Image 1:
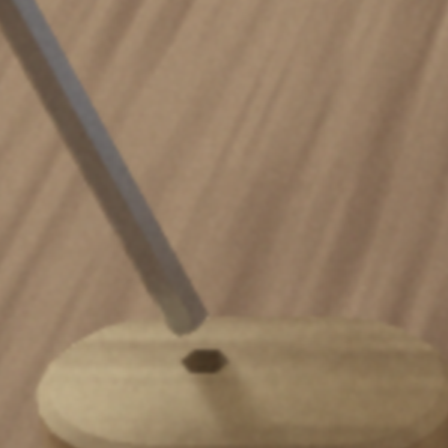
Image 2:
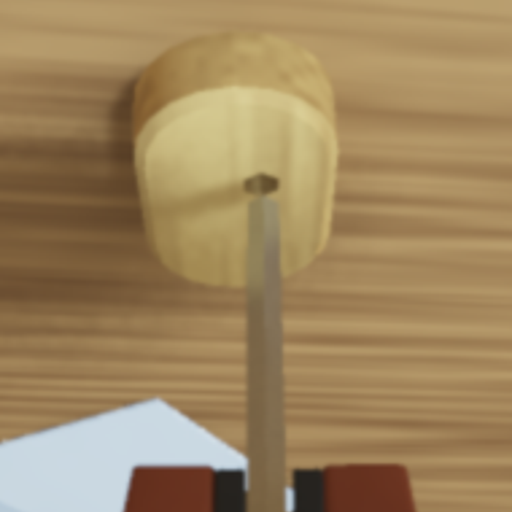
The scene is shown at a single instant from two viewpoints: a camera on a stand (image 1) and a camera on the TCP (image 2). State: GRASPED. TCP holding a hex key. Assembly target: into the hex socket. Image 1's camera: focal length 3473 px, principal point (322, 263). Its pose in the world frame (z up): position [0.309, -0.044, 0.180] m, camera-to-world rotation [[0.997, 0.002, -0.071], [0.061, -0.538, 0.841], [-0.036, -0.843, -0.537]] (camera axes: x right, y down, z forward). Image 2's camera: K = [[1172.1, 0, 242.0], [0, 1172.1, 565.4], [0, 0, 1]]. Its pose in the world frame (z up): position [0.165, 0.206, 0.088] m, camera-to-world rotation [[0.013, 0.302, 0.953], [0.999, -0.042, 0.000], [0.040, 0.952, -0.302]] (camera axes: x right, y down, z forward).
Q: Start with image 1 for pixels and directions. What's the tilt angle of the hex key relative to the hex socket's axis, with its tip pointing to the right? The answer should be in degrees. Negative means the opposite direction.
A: 22
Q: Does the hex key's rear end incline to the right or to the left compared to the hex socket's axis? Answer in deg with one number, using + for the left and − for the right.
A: 22
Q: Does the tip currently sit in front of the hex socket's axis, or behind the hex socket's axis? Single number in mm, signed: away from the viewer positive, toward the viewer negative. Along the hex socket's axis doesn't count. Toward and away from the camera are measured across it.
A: 0.2
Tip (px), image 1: (189, 323)
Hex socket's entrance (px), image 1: (205, 361)
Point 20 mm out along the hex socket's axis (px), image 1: (192, 168)
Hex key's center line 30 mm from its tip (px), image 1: (38, 52)
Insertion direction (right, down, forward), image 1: [0.04, 0.84, 0.54]
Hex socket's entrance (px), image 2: (261, 185)
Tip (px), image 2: (263, 209)
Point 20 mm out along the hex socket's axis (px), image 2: (269, 345)
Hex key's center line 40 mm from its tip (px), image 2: (266, 475)
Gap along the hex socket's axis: 4.0 mm
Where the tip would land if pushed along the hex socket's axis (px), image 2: (261, 178)
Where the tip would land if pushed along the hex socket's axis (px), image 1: (192, 361)
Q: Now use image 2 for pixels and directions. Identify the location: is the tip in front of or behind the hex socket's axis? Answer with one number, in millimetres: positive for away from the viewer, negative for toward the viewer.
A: -1.2
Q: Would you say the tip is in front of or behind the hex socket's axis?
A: In front
